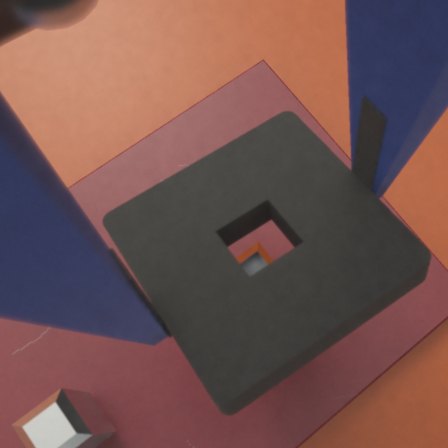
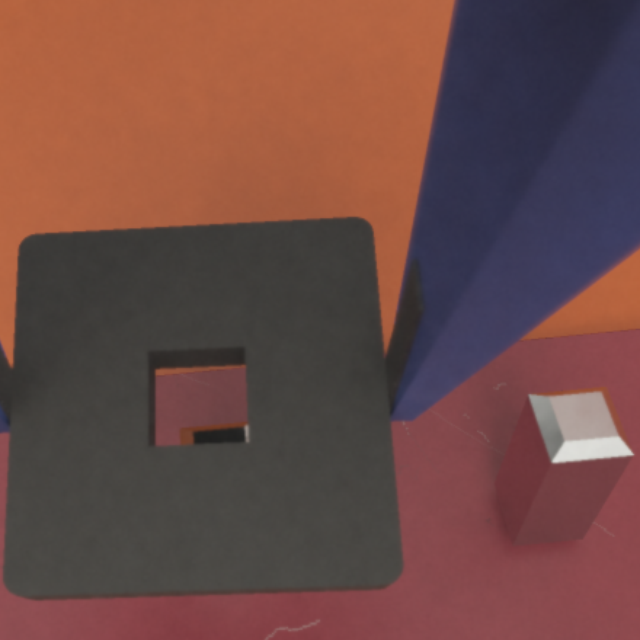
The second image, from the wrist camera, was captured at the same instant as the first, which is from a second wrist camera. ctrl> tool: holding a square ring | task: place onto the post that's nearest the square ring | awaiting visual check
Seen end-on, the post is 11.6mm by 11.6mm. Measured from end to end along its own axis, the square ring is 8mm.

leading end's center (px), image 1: (263, 255)
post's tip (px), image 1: (254, 274)
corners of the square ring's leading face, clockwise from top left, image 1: (110, 236), (291, 130), (431, 276), (225, 421)
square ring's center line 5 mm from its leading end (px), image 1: (260, 243)
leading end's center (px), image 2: (201, 411)
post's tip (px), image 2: (221, 451)
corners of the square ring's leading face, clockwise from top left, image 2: (32, 257), (367, 240), (397, 589), (18, 601)
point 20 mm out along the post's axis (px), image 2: (213, 370)
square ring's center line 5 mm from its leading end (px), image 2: (198, 401)
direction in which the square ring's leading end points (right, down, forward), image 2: [0.07, 0.33, 0.94]
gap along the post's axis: 11.2 mm
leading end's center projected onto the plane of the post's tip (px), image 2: (207, 454)
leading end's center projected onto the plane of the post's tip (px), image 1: (260, 268)

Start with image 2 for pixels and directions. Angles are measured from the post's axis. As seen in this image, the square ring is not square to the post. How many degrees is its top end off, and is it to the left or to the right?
2 degrees, to the left

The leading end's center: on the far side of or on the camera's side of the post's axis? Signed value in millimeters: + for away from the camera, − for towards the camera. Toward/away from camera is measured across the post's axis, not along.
-0.2

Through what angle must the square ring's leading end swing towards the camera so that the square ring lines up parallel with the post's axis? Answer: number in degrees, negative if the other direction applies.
17

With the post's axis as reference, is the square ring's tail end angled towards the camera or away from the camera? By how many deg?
towards, 17 deg

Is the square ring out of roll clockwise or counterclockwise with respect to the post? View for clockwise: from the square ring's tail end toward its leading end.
clockwise

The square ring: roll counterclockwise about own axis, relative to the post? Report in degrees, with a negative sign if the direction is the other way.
-4

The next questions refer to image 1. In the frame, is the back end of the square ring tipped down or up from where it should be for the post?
up

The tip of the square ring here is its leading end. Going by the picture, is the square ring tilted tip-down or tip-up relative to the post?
tip-down
